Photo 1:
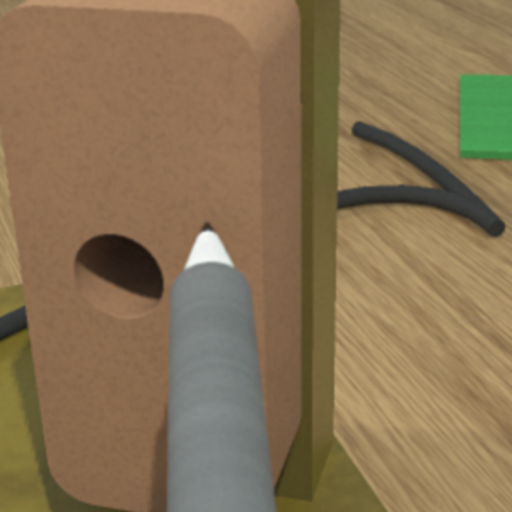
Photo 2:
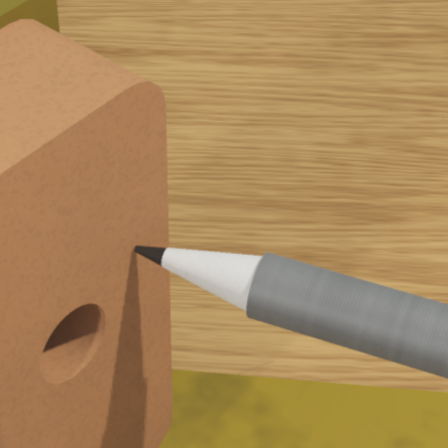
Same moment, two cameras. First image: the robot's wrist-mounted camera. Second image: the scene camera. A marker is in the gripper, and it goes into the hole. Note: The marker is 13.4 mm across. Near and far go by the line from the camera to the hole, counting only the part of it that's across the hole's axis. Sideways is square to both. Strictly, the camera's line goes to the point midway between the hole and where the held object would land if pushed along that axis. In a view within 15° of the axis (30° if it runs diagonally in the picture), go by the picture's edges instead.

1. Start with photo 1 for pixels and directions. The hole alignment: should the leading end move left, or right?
Left
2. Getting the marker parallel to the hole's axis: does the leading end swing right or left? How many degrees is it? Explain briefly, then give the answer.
Leading end at x=207, y=225
50 mm back along its center line: x=214, y=379
If it were straight, that would be at x=105, y=371
The difference has a component of 91.7 px right
At about 6.84 px/mm, that's 91.7 / 6.84 = 13.4 mm
Its rear end leans asin(13.4 / 50) = 16° that way, so its leading end points left
Answer: Right, 16°
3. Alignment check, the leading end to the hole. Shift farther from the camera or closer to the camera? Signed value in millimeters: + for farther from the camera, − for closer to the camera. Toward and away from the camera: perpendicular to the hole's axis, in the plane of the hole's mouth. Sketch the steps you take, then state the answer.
Photo 1: leading end at x=207, y=225, hole at x=118, y=277
Photo 2: leading end at x=135, y=248, hole at x=73, y=344
Let g be the gap along the axis, d the offset away from photo 1's camera, and s the offset to the right in photo 1
s ≈ 7.6 mm
In photo 1 it looks -17.4 mm out along the axis: 0.59 g + 0.81 d - 0.02 s = -17.4
In photo 2 it looks -0.7 mm out along the axis: 0.86 g + 0.21 d + 0.46 s = -0.7
Solving: g = 0.4 mm, d = -21.6 mm
Answer: +21.6
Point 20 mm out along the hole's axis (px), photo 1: x=78, y=329
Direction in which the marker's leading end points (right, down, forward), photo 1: [-0.05, -0.51, 0.86]
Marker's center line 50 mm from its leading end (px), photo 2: x=375, y=319
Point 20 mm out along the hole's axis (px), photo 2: x=147, y=394
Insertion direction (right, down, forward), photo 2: [-0.75, -0.49, 0.45]
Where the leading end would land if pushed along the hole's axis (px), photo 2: x=134, y=247
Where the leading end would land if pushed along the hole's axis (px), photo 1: x=207, y=224
